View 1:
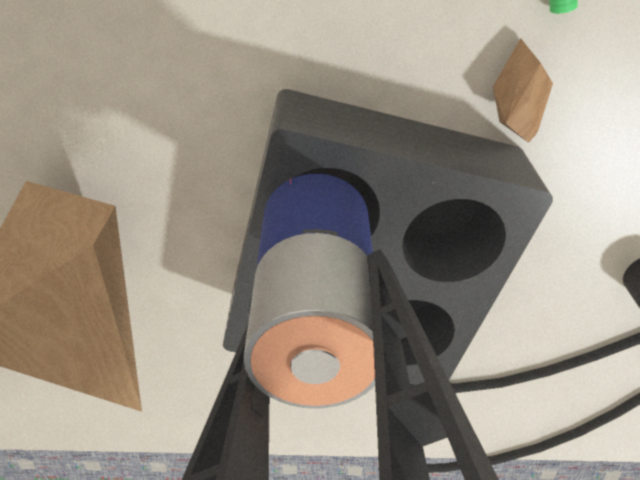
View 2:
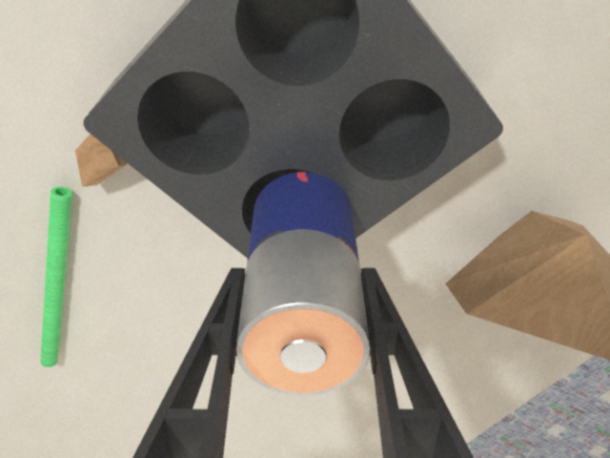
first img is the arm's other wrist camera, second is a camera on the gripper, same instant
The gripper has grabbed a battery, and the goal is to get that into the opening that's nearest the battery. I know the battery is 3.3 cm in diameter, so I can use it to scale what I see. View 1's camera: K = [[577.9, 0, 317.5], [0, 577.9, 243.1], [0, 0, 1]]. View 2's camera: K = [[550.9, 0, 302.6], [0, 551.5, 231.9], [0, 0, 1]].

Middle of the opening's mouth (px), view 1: (326, 214)
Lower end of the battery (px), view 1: (315, 219)
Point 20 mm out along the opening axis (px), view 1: (327, 252)
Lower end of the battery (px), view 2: (303, 214)
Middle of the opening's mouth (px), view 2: (291, 213)
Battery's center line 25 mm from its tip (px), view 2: (303, 261)
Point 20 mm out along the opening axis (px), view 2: (290, 249)
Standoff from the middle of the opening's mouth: 0 mm
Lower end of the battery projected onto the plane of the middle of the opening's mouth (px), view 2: (303, 214)
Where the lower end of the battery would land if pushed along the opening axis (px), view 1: (315, 218)
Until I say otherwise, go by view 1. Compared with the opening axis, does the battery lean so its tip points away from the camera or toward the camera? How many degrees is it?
0.0 degrees
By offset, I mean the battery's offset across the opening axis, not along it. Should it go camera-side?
Yes.
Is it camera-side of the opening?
No.
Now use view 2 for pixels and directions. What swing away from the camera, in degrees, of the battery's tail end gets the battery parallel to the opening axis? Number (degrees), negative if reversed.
0.0
